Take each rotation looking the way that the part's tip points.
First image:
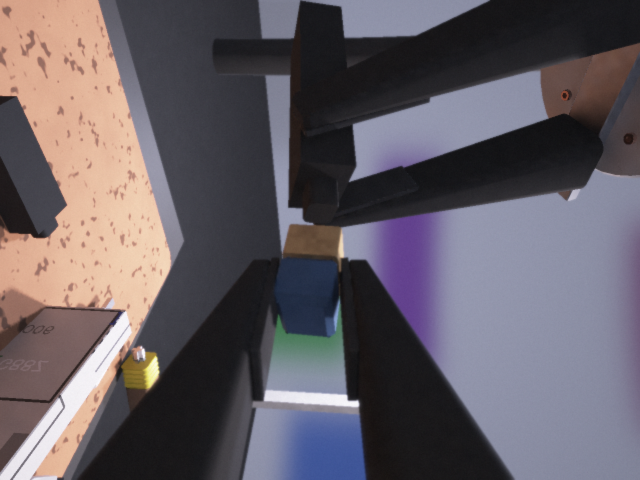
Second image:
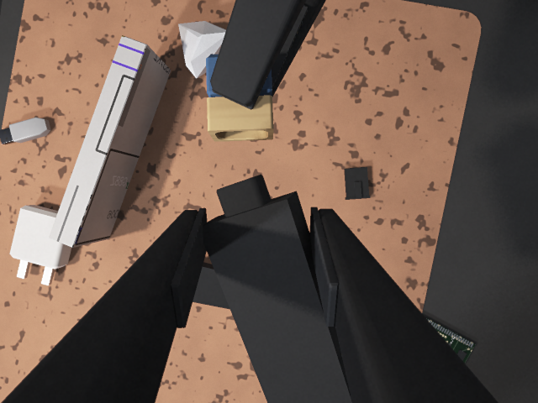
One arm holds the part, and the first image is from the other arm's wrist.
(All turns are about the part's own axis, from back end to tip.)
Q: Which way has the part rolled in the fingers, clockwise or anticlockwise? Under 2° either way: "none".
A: anticlockwise
